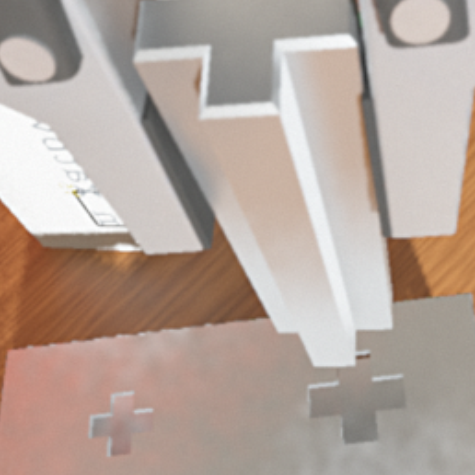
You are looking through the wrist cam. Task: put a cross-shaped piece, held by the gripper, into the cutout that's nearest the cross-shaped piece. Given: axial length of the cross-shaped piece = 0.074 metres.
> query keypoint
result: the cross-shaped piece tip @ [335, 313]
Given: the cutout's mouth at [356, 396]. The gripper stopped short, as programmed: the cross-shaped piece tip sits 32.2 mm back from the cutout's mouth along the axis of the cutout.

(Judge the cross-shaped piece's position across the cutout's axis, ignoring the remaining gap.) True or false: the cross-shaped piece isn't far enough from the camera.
False
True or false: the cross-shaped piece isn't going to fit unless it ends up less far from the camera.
True
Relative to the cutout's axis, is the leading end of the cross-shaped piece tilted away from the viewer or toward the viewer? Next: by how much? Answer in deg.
away, 6 degrees
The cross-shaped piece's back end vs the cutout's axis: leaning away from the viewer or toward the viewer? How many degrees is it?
toward, 6 degrees
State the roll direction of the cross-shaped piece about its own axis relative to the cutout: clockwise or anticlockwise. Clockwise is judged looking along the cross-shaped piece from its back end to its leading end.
clockwise
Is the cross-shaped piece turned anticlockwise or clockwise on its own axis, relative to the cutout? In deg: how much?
clockwise, 5 degrees
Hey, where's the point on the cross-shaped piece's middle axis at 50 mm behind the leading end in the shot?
[288, 160]
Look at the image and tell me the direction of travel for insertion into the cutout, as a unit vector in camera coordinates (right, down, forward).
[0.13, 0.44, 0.89]
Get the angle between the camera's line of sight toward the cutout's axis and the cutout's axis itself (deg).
22 degrees
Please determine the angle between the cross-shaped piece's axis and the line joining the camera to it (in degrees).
22 degrees
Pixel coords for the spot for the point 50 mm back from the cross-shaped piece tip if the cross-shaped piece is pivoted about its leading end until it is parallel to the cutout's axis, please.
[281, 127]
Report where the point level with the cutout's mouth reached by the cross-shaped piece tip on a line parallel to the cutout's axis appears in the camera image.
[355, 380]
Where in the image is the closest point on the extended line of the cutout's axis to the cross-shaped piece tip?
[336, 331]
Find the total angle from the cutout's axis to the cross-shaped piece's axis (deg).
6 degrees
